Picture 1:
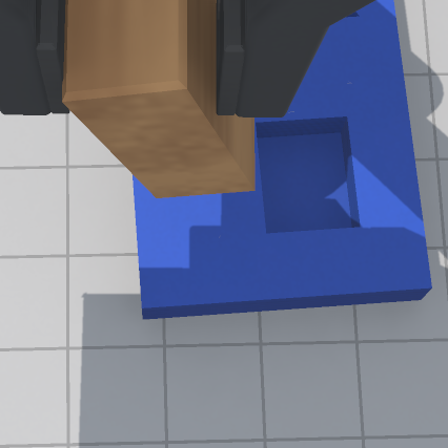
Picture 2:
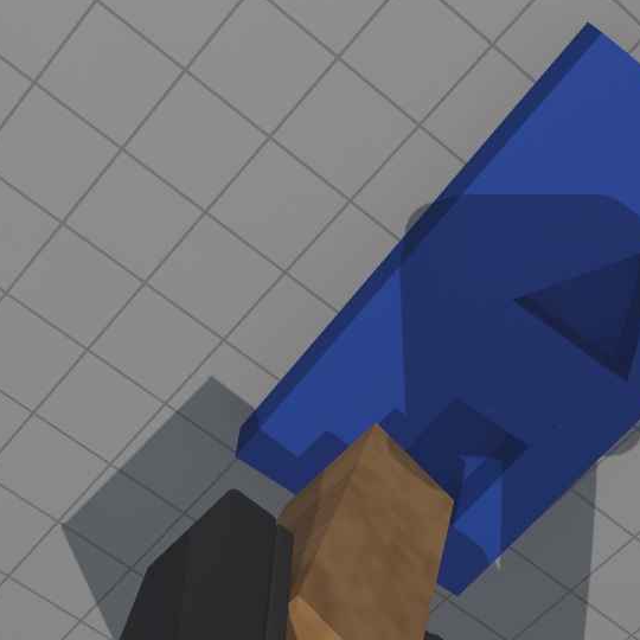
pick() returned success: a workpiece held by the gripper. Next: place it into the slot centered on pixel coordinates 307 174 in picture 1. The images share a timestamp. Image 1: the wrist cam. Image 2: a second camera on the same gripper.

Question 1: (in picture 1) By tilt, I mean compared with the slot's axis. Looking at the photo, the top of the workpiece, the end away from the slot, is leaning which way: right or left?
left
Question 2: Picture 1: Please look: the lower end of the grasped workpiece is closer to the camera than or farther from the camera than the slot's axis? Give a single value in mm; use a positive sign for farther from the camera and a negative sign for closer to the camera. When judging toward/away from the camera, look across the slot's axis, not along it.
-5.6
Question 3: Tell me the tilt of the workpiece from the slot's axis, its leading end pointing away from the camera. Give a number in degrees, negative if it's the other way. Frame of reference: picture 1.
5.6
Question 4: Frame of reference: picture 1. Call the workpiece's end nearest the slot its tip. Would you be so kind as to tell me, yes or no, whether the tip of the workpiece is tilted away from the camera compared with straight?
Yes
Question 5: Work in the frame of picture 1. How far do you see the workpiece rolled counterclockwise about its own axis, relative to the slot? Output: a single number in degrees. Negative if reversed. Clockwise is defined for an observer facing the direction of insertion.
-4.6
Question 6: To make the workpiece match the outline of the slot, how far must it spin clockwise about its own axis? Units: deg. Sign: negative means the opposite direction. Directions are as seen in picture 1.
-4.6
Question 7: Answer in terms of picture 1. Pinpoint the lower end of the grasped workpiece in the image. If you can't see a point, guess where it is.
(206, 135)
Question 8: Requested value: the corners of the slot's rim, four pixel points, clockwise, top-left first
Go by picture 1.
(255, 122), (347, 116), (360, 226), (266, 233)
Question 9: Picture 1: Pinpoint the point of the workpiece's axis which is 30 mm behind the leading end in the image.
(142, 43)
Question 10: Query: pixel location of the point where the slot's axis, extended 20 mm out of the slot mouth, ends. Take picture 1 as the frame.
(325, 123)
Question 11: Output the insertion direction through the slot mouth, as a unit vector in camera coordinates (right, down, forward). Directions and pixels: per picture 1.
[-0.01, 0.24, 0.97]
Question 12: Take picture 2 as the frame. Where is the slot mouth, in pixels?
(454, 462)
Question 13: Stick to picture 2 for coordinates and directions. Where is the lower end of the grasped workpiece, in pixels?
(368, 500)
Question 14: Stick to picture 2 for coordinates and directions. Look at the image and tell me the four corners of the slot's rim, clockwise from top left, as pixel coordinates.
(456, 396), (529, 446), (452, 524), (379, 477)
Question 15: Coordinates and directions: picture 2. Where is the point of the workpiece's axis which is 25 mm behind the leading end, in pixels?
(320, 623)
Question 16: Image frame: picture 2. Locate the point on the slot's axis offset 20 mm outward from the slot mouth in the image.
(471, 557)
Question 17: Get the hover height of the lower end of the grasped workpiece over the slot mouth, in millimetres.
20.5 mm
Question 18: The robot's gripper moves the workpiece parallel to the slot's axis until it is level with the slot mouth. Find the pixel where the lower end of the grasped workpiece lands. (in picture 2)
(365, 409)
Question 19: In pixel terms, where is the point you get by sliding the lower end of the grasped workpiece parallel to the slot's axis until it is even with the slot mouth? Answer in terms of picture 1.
(201, 185)
